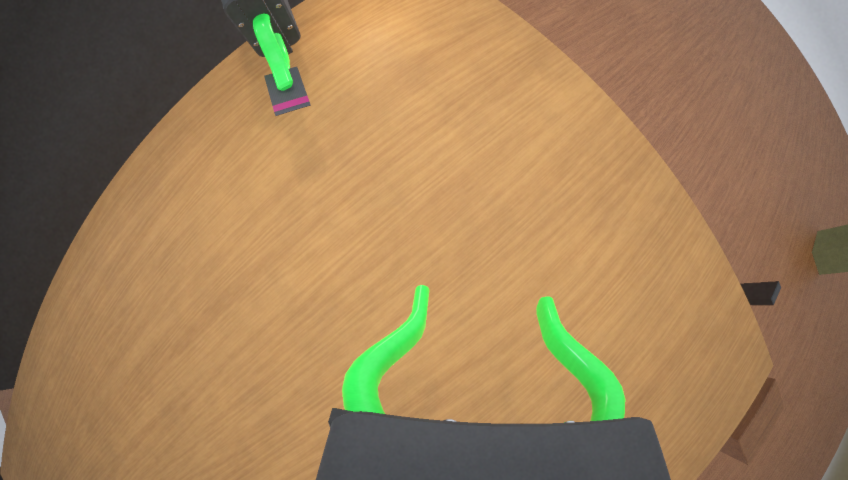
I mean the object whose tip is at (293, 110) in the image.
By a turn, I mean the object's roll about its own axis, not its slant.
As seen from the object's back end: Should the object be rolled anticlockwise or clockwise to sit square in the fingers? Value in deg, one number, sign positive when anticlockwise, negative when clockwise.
-17
